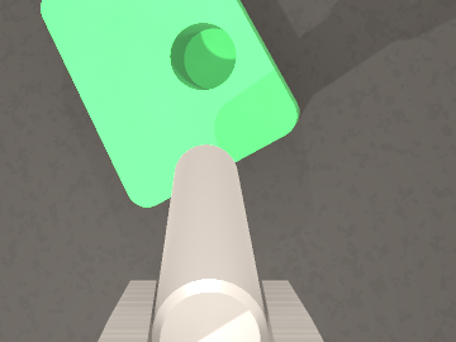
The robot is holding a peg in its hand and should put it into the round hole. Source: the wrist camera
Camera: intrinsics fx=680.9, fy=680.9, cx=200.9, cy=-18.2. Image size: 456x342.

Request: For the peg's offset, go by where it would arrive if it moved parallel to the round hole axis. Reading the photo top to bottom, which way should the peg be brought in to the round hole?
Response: Toward the top
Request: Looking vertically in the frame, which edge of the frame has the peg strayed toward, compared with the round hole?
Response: The bottom edge
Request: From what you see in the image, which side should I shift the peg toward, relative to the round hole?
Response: The left
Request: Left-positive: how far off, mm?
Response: -6.2 mm
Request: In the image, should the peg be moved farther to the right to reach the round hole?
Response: No
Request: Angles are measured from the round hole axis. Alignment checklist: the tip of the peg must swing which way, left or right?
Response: right
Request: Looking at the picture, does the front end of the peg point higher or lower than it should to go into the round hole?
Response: higher
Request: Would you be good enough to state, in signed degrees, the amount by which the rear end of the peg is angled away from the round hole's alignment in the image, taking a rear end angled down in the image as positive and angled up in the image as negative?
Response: +9°
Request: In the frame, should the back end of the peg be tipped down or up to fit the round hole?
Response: up
